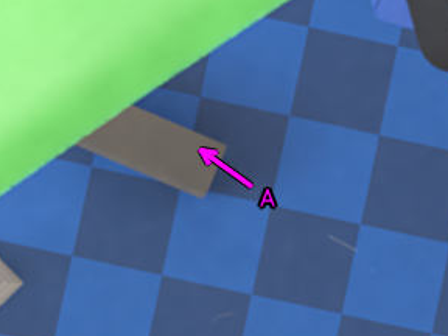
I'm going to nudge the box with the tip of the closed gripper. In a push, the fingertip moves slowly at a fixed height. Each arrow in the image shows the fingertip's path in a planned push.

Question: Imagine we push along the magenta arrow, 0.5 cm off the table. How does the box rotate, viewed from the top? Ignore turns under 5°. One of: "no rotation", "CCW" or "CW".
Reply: CCW

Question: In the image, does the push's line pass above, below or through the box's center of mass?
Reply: Above it

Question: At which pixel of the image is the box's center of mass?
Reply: (147, 144)

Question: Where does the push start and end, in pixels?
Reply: From (250, 185) to (201, 150)
